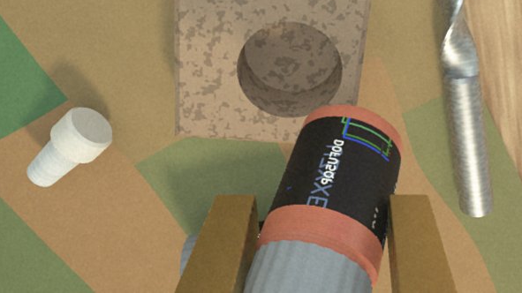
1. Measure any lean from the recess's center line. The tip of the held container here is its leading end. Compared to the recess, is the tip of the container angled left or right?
Right.
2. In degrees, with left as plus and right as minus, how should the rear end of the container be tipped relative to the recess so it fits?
-17°
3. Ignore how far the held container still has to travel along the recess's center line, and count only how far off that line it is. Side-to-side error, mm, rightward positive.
17.8 mm
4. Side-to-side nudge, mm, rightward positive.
-17.8 mm
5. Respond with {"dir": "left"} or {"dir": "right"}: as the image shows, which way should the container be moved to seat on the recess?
{"dir": "left"}
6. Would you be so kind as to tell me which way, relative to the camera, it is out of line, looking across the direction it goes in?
Away from the camera
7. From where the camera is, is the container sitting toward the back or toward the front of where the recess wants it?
back
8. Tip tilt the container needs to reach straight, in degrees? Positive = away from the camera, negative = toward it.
+20°
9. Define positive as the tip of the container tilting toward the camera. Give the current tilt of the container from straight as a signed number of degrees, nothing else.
20
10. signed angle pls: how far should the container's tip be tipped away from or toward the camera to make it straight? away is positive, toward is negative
+20°
